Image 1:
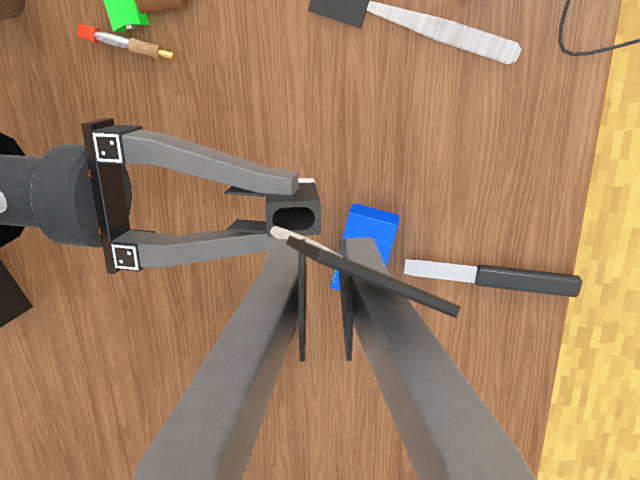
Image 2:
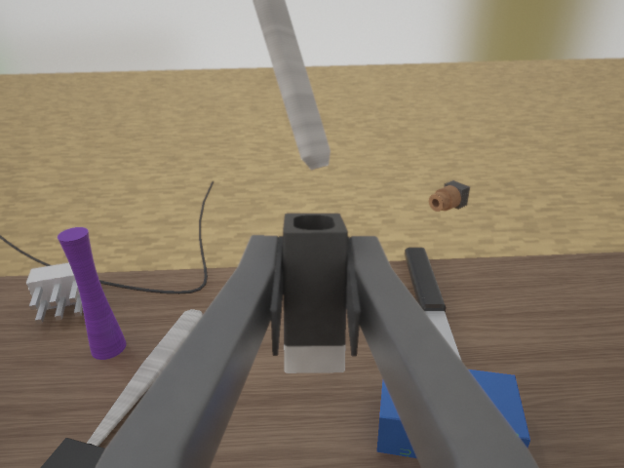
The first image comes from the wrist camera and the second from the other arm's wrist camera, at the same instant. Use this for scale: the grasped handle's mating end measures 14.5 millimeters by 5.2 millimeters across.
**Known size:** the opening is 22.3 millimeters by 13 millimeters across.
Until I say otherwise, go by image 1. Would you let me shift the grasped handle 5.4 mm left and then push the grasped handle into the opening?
Not yet. That move goes the wrong way. Tilt the grasped handle's tail end 8.2 deg left and 17.1 deg away from the camera, pivoting on its leading end. Roll it 26.4 deg counterclockwise, as seen from its tail end. Move the grasped handle 5.4 mm right. Then guide it straight in.

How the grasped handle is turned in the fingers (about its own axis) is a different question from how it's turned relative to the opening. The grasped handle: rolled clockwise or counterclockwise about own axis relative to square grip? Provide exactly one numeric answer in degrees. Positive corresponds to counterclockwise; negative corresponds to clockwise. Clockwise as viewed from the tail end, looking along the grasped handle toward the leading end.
-23.8
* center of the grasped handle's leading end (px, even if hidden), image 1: [283, 234]
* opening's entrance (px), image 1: [293, 219]
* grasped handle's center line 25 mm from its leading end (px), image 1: [291, 238]
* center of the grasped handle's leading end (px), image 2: [320, 167]
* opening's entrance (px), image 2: [313, 221]
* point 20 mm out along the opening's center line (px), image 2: [314, 158]
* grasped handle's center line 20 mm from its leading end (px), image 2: [300, 101]
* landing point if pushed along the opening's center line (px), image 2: [319, 225]
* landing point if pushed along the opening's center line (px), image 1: [283, 222]

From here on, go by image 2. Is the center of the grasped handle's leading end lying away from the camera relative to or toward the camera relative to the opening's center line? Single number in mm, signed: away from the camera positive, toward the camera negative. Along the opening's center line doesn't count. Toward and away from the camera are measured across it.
-5.3

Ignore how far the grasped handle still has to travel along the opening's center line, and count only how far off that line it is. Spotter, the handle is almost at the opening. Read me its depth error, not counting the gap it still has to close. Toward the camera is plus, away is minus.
+5.3 mm

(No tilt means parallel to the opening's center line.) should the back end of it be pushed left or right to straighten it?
right

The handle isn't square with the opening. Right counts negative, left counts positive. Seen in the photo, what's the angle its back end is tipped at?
17.5°

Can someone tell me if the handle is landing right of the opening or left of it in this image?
It's landing right of it.
